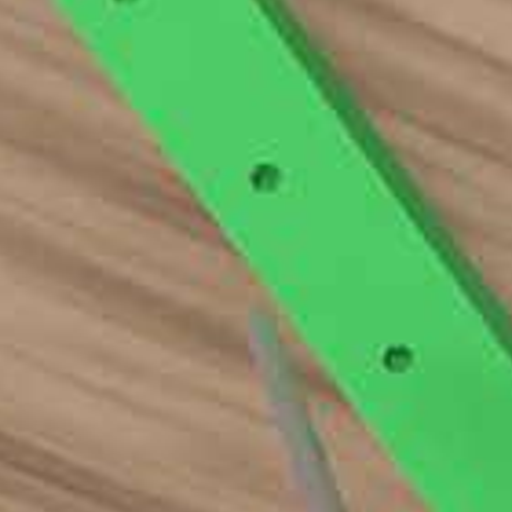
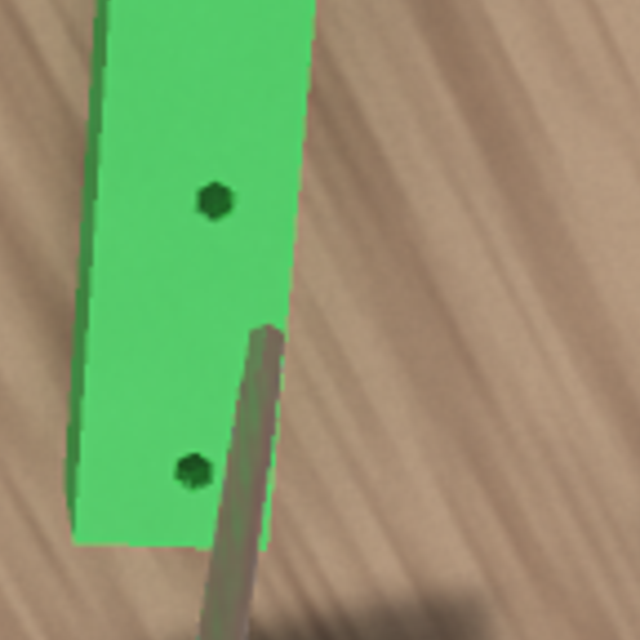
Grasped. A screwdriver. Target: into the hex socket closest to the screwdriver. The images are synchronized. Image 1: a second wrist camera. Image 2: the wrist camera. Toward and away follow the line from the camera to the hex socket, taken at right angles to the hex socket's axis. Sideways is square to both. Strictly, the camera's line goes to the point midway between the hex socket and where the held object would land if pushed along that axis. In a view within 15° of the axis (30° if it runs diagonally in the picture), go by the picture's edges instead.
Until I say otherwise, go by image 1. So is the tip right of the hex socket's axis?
yes
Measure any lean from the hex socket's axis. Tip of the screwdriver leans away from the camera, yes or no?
Yes
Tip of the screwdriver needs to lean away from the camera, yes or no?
No
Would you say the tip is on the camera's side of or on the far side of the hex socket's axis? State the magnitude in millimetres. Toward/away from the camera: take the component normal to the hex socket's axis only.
0.5 mm to the far side
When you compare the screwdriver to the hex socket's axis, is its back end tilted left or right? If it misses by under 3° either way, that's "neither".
right
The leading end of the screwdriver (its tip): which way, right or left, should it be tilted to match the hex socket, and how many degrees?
Right, 9°
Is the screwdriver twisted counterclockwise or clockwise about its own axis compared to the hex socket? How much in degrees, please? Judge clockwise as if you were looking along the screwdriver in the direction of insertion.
Can't tell exactly from this view: probably between 5° clockwise and 26° counterclockwise. A closer look or another angle would help.
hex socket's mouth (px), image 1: [266, 179]
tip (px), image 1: [257, 319]
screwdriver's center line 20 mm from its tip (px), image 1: [284, 395]
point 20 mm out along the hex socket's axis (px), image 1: [258, 254]
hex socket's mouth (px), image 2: [215, 201]
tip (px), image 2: [267, 340]
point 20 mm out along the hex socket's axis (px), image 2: [245, 284]
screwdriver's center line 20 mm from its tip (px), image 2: [251, 443]
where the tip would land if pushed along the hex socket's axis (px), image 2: [214, 192]
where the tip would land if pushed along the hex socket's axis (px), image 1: [271, 184]
